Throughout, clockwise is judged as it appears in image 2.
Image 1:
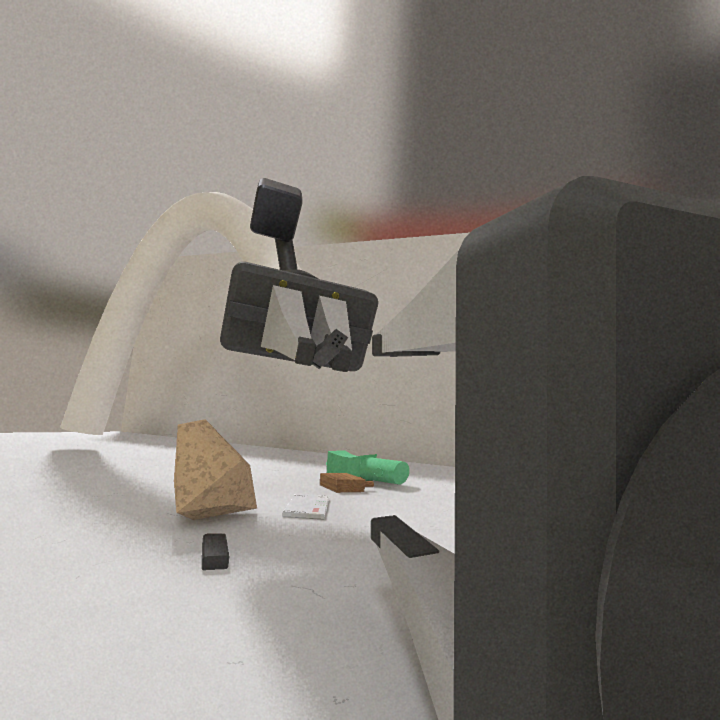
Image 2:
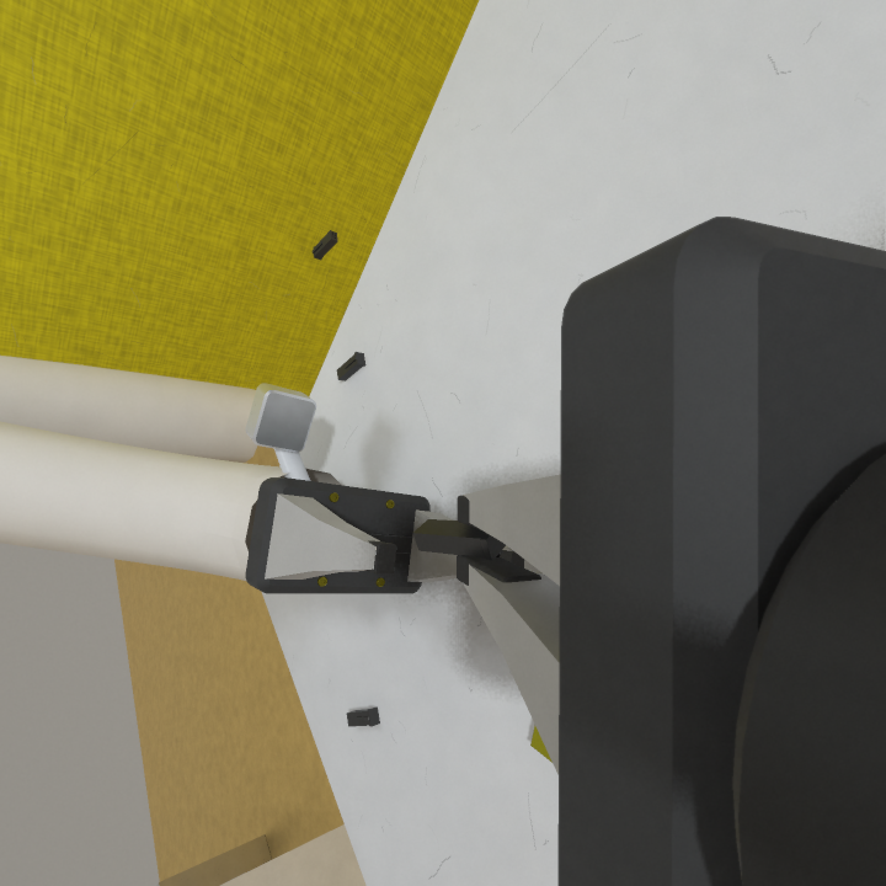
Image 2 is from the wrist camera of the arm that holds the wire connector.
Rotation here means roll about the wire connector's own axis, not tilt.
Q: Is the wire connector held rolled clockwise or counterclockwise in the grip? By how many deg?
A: Counterclockwise, 25 degrees

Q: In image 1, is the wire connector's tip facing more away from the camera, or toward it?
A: Toward

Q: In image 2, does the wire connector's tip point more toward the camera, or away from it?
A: Away
